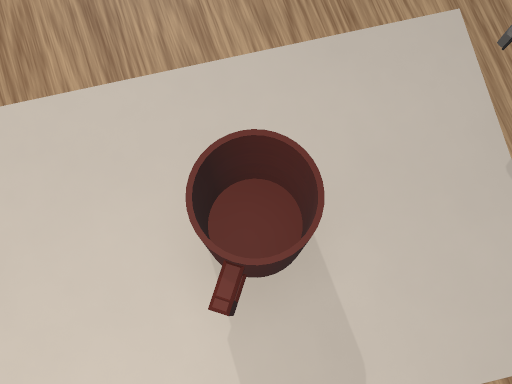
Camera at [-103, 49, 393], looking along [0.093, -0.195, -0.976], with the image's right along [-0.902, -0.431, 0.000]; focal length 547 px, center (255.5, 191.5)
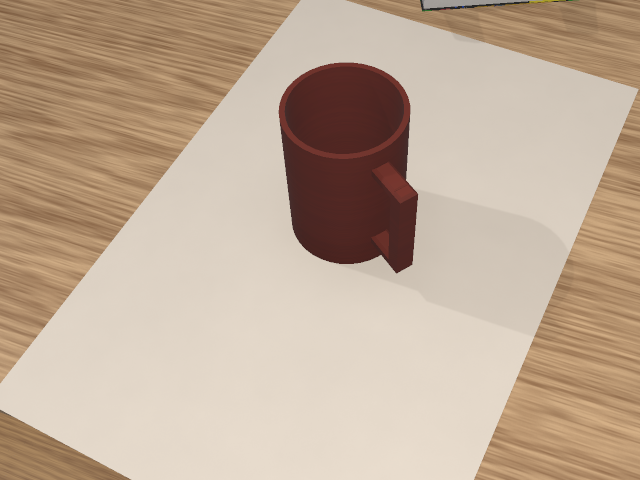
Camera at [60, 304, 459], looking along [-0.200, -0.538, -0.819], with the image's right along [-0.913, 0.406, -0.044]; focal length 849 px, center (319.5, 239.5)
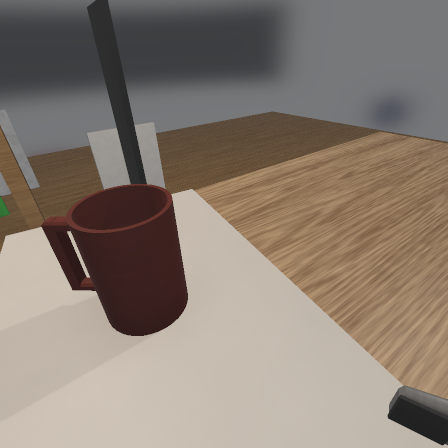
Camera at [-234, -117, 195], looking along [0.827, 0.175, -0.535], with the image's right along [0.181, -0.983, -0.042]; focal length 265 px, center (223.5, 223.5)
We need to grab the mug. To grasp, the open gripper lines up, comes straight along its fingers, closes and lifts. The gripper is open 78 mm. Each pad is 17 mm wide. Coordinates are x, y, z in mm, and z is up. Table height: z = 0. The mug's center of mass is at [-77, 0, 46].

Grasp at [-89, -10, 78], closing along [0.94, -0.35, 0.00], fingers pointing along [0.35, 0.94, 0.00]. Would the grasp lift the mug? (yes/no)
no
